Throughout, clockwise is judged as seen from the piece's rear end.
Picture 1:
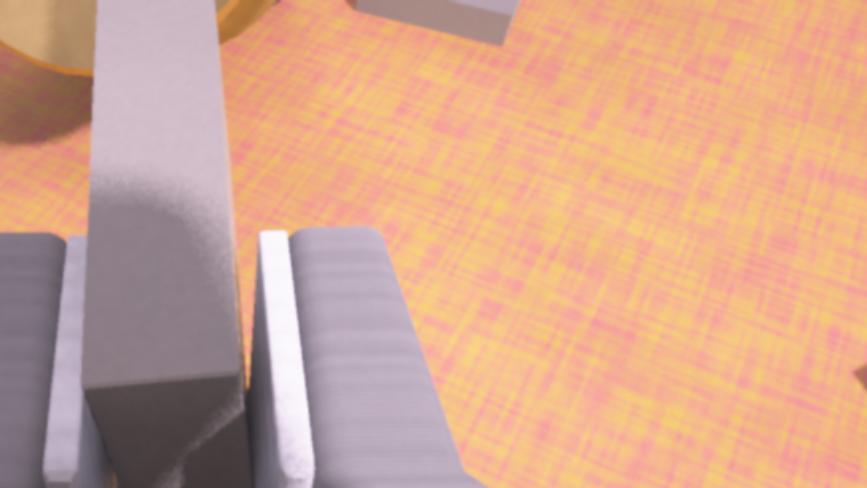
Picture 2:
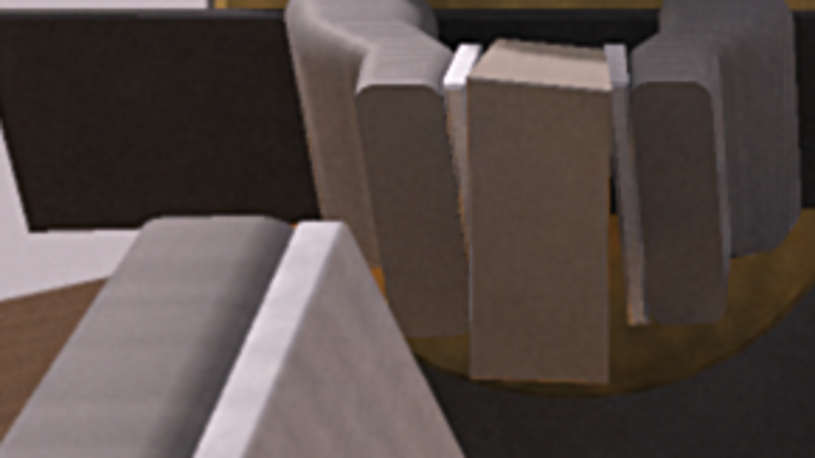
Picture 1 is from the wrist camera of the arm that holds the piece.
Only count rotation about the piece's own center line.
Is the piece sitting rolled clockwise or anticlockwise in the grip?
anticlockwise
